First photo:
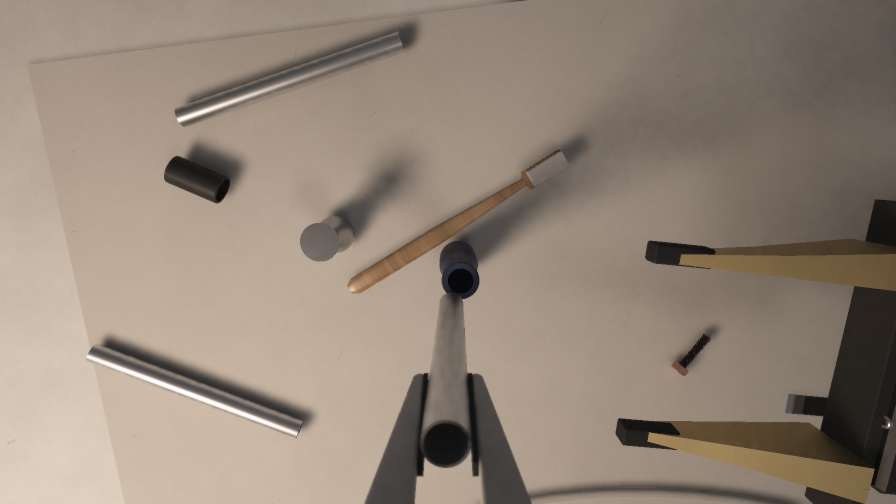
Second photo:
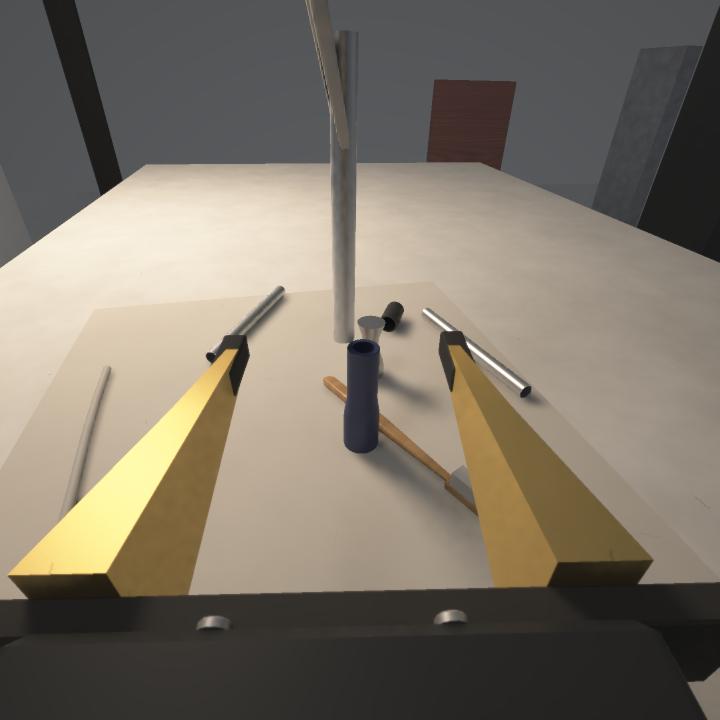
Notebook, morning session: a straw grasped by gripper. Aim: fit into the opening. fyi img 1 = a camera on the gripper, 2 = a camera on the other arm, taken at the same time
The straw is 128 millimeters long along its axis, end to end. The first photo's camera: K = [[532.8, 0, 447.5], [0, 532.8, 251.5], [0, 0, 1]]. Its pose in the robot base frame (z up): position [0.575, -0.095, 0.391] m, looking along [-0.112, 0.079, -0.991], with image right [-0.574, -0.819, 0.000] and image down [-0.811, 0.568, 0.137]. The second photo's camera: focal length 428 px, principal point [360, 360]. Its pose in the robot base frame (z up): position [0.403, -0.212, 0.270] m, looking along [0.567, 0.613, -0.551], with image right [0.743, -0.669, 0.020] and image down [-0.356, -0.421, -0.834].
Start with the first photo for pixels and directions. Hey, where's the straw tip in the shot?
[451, 304]
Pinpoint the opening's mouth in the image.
[460, 280]
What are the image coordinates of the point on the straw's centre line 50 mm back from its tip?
[449, 336]
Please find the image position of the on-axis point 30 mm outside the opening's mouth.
[462, 295]
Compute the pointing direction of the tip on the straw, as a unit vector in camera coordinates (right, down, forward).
[0.02, -0.14, 0.99]
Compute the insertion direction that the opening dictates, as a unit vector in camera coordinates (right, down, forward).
[0.00, -0.14, 0.99]
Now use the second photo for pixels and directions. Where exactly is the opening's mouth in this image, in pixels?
[363, 347]
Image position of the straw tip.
[343, 338]
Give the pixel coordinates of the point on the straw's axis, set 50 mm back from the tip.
[343, 244]
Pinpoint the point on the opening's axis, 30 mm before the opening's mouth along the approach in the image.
[365, 294]
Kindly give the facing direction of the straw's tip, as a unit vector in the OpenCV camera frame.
[-0.02, 0.84, 0.54]
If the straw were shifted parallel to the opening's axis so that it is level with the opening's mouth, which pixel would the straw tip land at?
[343, 343]
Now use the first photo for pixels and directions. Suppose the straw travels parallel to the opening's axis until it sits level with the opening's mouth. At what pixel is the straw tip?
[451, 302]
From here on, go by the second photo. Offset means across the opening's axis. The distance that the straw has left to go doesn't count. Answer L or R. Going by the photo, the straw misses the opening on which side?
L
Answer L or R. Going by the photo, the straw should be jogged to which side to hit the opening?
R
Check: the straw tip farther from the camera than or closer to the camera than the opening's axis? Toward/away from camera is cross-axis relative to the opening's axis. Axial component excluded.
Farther
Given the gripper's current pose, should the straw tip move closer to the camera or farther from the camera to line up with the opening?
Closer
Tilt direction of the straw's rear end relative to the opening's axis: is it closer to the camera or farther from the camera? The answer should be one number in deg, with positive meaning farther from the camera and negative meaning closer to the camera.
+1
